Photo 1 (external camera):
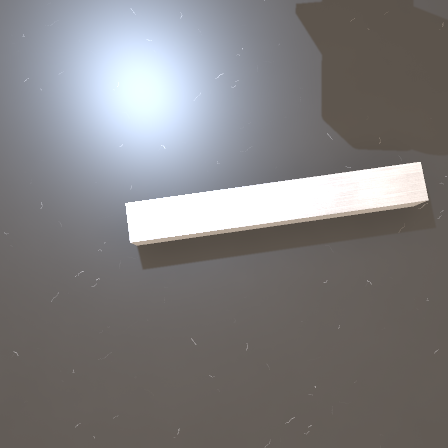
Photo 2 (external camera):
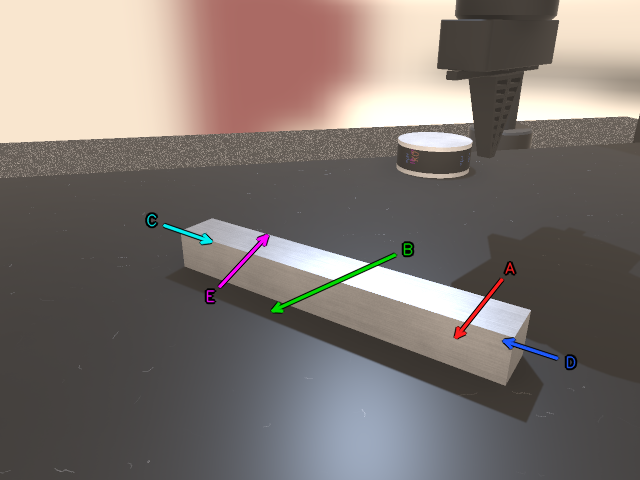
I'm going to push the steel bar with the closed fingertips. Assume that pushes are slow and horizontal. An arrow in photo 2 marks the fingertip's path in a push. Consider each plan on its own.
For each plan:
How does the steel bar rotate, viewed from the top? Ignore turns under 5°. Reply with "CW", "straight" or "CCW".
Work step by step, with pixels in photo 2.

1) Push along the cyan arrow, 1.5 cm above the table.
Center of mass: (328, 284)
Path: (164, 225) to (210, 241)
The line of the push goes through the center of mass.
That leaves almost no lever to turn it.
Answer: straight

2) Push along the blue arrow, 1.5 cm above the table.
Center of mass: (328, 284)
Path: (556, 358) to (504, 341)
The line of the push goes through the center of mass.
That leaves almost no lever to turn it.
Answer: straight
